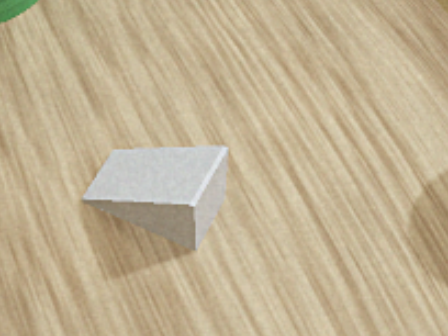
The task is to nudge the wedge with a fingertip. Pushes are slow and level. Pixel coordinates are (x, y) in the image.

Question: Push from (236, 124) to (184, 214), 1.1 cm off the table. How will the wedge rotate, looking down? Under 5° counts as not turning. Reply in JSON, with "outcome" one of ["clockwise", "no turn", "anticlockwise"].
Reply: {"outcome": "clockwise"}

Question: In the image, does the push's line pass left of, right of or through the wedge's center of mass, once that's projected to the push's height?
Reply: Right of it

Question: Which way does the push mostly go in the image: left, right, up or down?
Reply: down
